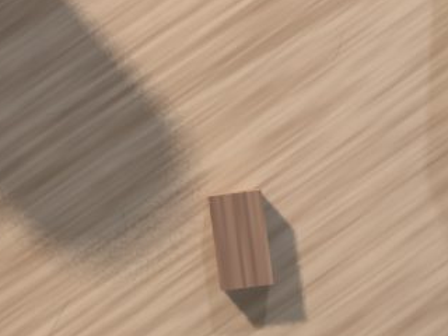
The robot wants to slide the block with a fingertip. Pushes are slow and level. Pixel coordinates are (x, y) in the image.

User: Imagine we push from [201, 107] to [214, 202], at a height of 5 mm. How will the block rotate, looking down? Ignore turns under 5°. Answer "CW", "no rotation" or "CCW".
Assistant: CCW
